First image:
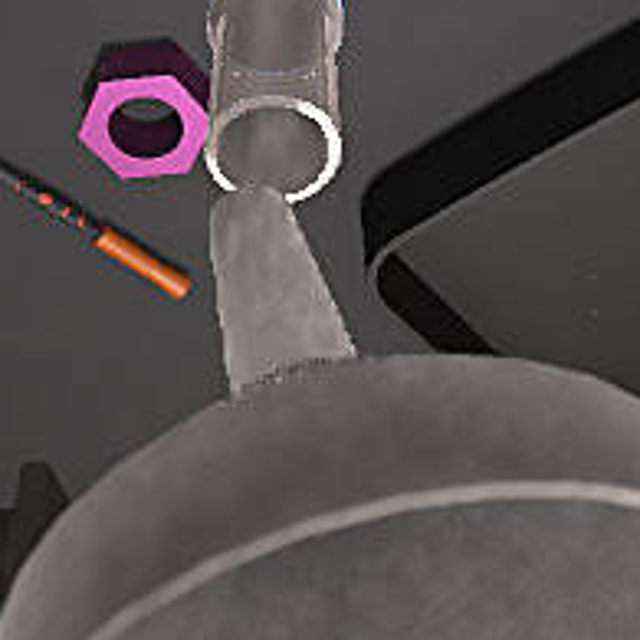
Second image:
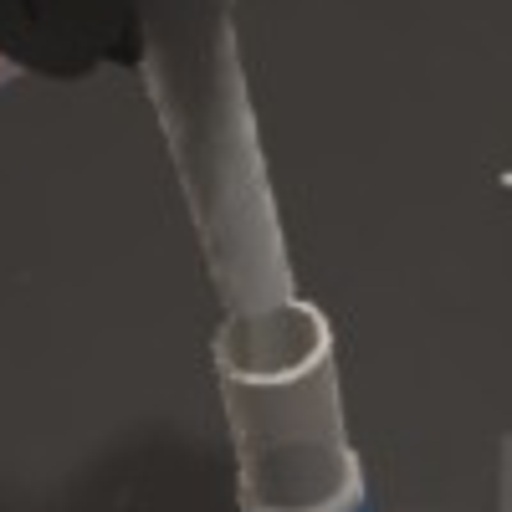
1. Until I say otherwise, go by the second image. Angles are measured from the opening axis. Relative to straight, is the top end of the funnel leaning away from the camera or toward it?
It leans 16.2 degrees away from the camera.
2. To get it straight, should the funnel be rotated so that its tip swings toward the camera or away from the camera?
Away from the camera
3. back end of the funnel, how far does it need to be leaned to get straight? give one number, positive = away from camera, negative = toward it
-16.2°
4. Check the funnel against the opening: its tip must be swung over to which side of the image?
Left
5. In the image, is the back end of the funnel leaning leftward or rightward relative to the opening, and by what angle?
Leftward, 5.0°
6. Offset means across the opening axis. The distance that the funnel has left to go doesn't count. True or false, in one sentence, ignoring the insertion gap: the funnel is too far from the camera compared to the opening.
False, it is not too far from the camera.
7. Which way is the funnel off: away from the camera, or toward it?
toward
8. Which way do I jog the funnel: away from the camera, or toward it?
away
